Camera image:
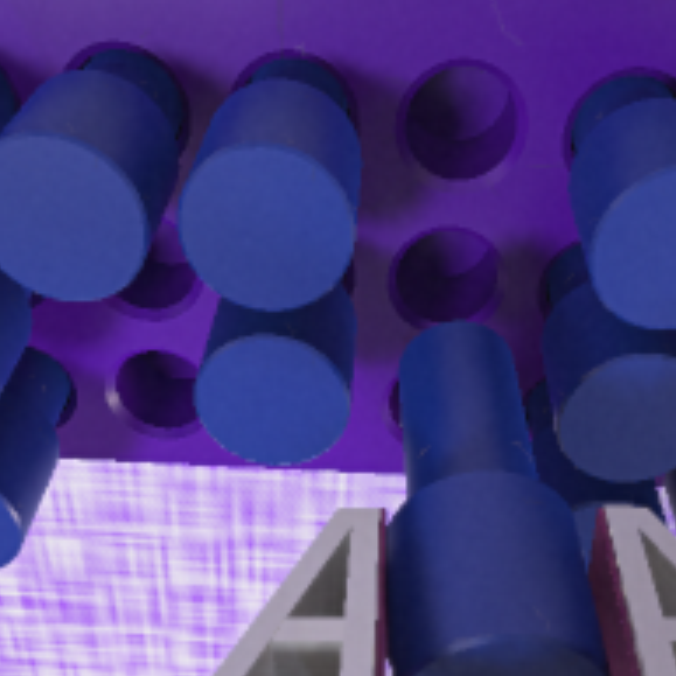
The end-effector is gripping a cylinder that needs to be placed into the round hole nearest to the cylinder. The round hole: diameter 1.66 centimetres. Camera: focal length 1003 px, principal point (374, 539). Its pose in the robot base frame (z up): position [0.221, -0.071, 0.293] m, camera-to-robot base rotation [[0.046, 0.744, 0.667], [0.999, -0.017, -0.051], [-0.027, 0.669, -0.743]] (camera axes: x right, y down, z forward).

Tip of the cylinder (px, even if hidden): (454, 363)
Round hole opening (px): (446, 282)
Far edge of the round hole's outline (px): (449, 327)
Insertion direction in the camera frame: [0.03, -0.67, 0.74]
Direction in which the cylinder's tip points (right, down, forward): [-0.03, -0.72, 0.70]
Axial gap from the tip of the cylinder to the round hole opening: 33.8 mm
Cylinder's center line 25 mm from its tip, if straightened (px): (461, 480)
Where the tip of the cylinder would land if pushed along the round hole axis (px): (447, 249)

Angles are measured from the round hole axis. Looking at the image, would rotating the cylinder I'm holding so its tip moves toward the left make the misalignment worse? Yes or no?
Yes

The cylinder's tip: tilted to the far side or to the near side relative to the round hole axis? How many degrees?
4 degrees to the near side

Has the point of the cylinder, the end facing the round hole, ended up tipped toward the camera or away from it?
Toward the camera

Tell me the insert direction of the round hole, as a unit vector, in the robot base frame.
[0.00, 0.00, -1.00]

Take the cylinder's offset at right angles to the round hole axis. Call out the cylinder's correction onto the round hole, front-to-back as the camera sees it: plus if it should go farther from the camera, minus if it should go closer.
+5.9 mm

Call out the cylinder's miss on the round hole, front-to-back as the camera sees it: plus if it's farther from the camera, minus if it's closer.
-5.9 mm

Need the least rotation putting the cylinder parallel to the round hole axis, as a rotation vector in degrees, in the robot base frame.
[3, -4, 0]

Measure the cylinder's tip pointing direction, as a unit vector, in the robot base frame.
[-0.07, -0.05, -1.00]

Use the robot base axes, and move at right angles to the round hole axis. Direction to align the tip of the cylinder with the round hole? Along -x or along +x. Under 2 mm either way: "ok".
+x
